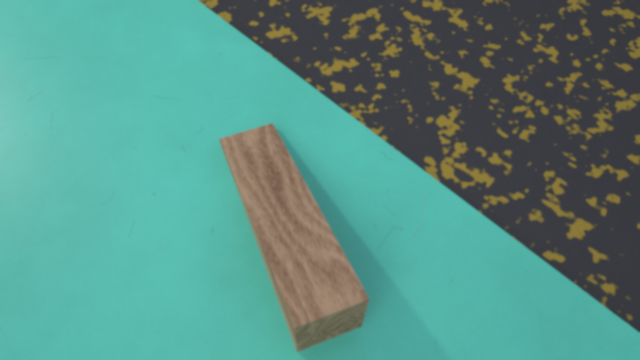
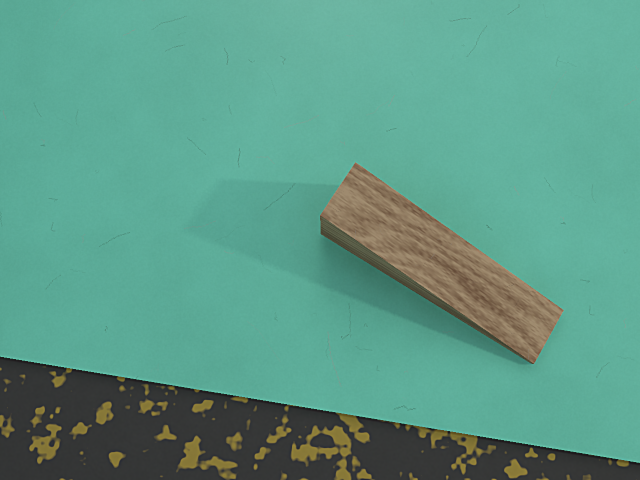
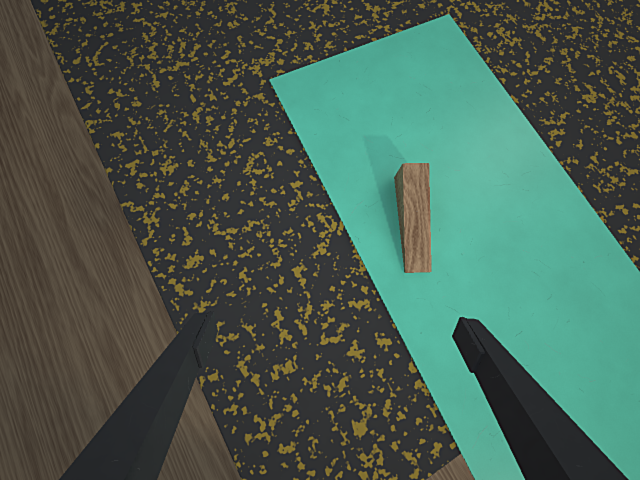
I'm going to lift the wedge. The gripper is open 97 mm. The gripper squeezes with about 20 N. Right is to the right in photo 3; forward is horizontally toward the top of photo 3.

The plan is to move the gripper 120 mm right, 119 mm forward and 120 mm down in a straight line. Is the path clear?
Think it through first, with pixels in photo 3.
Path of the gripper's tip: [336, 323] to [452, 184]
Height above the table: 167 mm to 47 mm
Nothing is in the way.
Answer: Yes.
